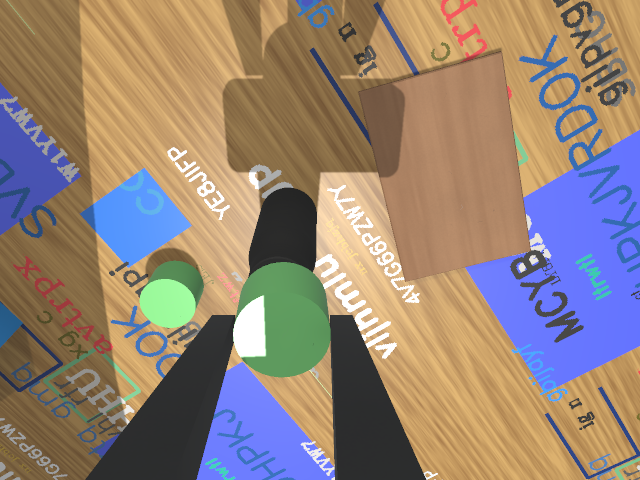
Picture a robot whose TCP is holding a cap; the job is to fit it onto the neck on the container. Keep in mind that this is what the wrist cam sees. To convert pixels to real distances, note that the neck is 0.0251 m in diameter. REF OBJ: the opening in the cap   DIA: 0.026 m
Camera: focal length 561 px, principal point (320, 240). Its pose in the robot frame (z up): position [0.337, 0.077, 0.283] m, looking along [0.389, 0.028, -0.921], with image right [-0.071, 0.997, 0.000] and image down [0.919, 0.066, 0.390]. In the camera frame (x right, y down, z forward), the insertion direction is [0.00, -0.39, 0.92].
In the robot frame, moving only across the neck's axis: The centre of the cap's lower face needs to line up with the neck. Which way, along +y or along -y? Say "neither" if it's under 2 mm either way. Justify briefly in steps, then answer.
Move right ≈ -2.6 mm, along [0.07, 1.00, 0.00]
Move farther from the camera ≈ 11.5 mm, along [1.00, -0.07, 0.00]
y: -2.6 × 1.0 + 11.5 × -0.07 = -3.4 mm
=> -y
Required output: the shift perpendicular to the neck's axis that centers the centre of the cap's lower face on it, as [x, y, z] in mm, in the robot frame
[11.3, -3.5, 0.0]
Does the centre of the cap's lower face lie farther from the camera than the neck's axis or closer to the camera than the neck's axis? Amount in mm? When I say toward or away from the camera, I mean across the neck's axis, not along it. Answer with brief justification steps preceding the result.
Leading end at (283, 301), neck at (278, 285)
Gap along the axis ≈ 33.0 mm
Pushed straight on, it lands at (288, 260)
Its miss has a component of 25.9 px closer to the camera
Scale that way ≈ 2.25 px/mm
Offset = 25.9 / 2.25 = 11.5 mm
=> 11.5 mm closer
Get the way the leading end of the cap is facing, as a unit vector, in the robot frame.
[0.04, -0.04, -1.00]
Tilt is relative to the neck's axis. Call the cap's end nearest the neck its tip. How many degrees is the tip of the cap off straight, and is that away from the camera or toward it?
2°, away from the camera
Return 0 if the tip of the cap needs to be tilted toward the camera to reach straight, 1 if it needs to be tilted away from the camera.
0
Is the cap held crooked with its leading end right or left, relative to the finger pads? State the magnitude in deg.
3 degrees left
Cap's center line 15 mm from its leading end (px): (282, 323)
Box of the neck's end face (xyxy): [248, 258, 308, 311]
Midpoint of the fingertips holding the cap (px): (282, 323)
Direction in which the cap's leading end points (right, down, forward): [-0.04, -0.36, 0.93]
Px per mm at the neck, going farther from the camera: 2.2
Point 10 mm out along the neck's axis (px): (276, 297)
